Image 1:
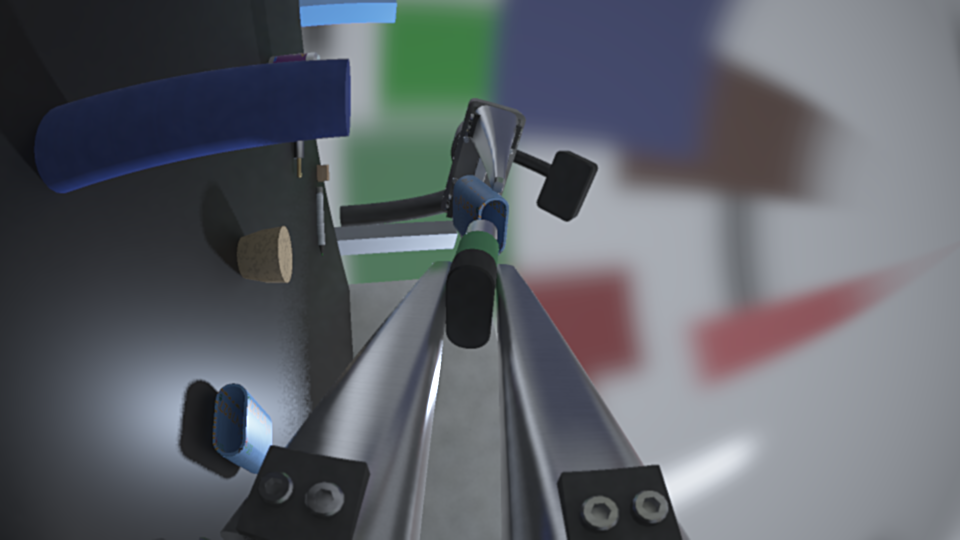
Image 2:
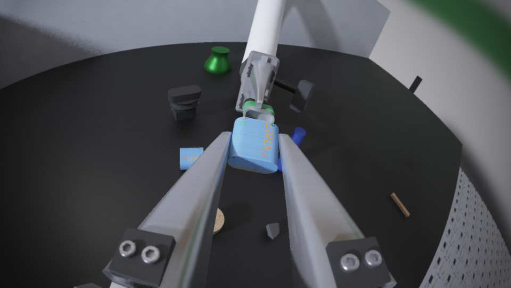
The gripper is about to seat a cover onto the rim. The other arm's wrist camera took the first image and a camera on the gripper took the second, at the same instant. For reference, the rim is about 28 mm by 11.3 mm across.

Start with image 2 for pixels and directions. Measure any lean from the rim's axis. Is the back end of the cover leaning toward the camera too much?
No
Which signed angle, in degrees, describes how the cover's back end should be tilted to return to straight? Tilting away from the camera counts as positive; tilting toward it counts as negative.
-29°
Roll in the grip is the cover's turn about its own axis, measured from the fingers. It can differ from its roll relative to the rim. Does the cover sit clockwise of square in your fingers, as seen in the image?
Yes
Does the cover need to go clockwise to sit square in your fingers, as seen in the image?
No
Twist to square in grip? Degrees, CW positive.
-13°
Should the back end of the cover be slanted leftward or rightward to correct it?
It should be slanted rightward.
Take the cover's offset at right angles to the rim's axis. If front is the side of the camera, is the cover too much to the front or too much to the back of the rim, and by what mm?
Too much to the front, 4 mm.
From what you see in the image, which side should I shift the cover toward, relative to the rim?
The right
